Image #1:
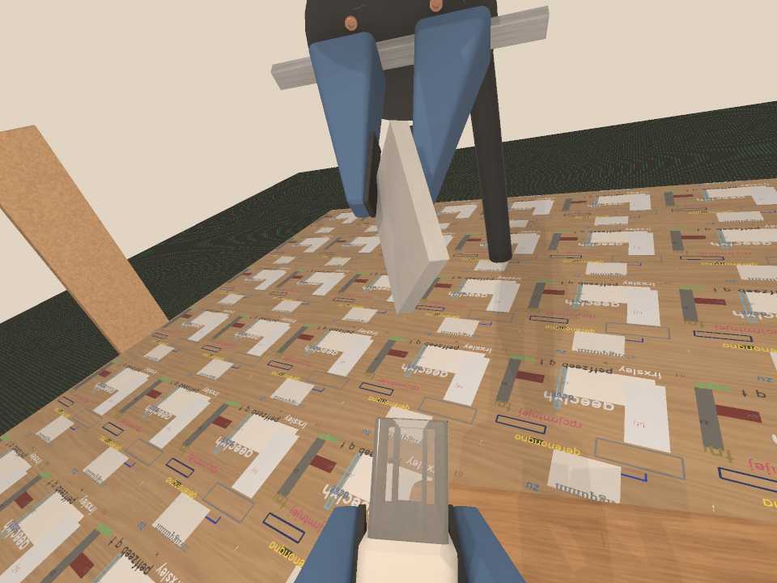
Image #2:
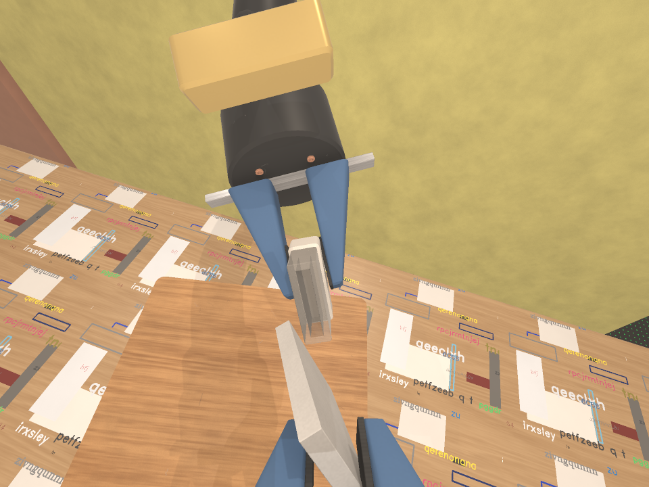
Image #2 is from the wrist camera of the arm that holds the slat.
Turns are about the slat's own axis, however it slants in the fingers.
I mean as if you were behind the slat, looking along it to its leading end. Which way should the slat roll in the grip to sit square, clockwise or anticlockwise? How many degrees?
26 degrees clockwise
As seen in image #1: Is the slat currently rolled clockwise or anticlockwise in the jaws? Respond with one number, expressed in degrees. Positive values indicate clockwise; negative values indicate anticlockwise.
26
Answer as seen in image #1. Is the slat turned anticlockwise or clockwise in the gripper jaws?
clockwise
